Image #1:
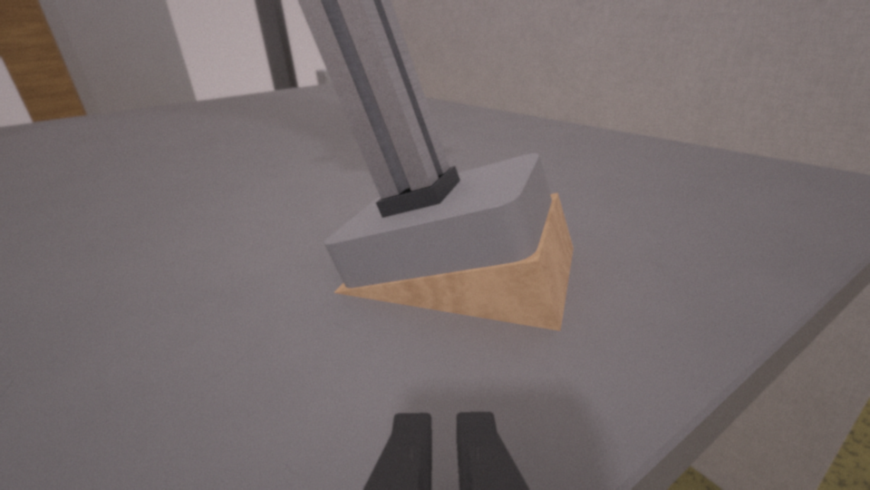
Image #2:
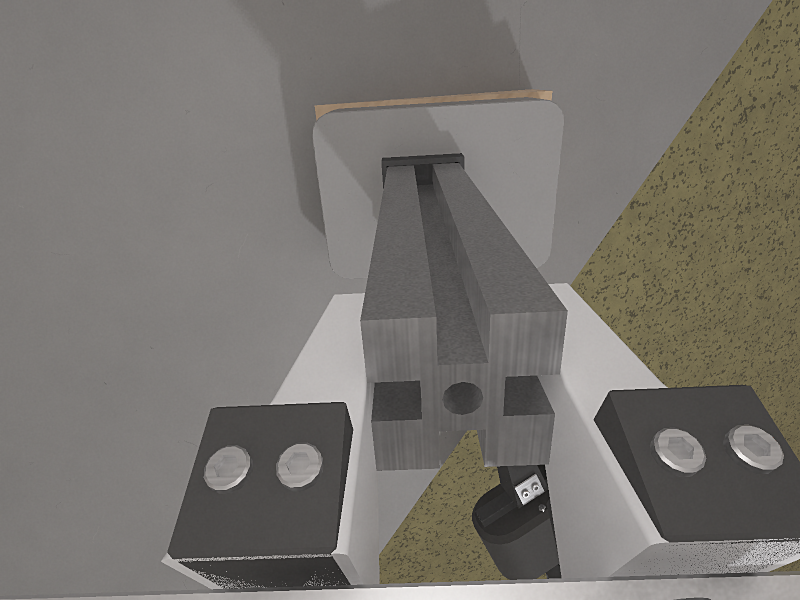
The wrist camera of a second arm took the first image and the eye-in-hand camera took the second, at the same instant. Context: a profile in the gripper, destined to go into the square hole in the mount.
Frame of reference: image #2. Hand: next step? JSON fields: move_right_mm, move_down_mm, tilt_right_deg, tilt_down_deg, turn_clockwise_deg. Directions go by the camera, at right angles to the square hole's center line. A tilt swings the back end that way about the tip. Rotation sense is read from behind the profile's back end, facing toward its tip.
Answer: {"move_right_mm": -0.1, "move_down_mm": 0.0, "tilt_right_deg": 0, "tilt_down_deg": 1, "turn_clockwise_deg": 0}
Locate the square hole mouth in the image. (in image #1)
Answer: [416, 183]
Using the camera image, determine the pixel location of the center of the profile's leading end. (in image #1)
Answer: [416, 182]
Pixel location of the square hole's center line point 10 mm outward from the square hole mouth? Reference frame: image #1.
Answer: [409, 166]
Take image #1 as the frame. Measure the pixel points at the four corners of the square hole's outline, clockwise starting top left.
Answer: [380, 200], [403, 180], [450, 167], [431, 186]
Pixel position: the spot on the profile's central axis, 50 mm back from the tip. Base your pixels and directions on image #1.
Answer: [380, 89]
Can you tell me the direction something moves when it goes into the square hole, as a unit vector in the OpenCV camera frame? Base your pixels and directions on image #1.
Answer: [0.35, 0.87, 0.34]
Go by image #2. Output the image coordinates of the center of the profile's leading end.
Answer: [424, 200]
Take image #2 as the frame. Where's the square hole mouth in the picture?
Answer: [424, 200]
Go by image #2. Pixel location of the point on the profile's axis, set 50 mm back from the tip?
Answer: [431, 235]
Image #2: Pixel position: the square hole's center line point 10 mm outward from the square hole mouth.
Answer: [425, 206]
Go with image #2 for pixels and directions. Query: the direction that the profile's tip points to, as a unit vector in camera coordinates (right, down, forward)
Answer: [0.00, -0.44, 0.90]
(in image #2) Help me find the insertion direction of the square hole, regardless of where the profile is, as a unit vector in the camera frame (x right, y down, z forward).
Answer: [0.00, -0.45, 0.89]
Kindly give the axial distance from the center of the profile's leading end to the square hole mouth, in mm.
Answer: 0.3 mm
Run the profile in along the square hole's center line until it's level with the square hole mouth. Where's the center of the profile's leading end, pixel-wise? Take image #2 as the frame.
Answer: [424, 200]
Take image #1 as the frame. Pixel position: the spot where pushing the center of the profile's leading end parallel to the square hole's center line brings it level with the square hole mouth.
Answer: [416, 183]
